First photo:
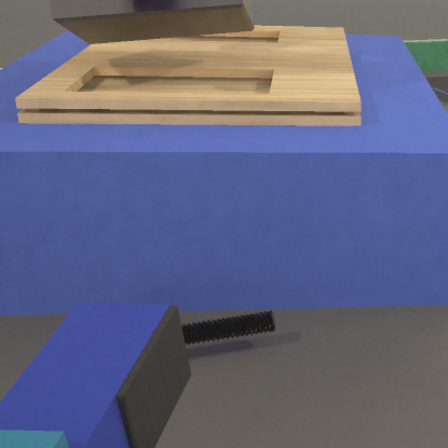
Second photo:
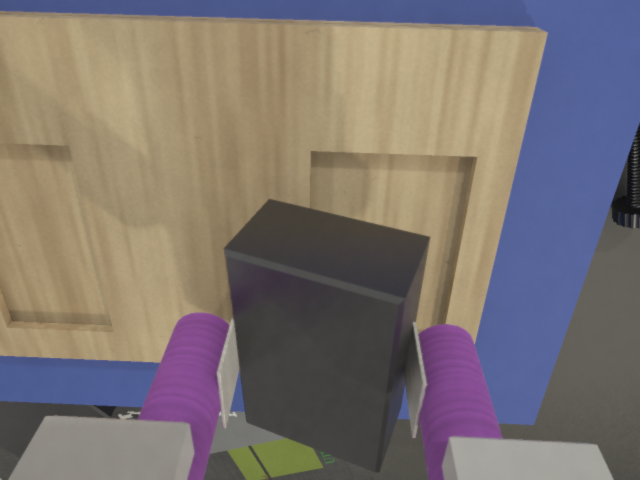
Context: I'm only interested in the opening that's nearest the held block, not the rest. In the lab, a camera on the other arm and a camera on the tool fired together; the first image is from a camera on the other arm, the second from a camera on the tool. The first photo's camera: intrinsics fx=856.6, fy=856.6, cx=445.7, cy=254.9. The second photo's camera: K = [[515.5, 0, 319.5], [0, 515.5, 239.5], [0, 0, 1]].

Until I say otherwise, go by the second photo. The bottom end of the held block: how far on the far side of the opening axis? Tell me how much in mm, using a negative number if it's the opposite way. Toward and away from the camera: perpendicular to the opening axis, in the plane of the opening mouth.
4
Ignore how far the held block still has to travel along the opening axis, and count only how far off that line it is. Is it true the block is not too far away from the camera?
No
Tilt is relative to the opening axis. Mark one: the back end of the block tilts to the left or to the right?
left
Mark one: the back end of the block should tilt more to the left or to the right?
right
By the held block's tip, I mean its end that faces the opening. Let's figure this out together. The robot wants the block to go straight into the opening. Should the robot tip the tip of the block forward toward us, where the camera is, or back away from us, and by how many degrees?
Back away from us, 4 degrees.
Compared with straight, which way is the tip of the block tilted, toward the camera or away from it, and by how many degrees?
Toward the camera, 4°
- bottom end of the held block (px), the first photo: [161, 27]
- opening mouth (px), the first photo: [177, 79]
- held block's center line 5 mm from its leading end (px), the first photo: [159, 11]
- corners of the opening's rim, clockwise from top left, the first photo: [63, 91], [94, 66], [274, 69], [269, 94]
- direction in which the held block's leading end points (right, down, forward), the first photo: [0.11, 0.99, 0.06]
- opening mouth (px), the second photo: [382, 260]
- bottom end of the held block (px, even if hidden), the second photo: [342, 310]
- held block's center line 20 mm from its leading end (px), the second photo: [311, 369]
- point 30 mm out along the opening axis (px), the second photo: [392, 335]
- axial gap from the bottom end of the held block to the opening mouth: 15 mm
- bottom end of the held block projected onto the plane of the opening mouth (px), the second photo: [342, 275]
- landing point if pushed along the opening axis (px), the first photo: [165, 73]
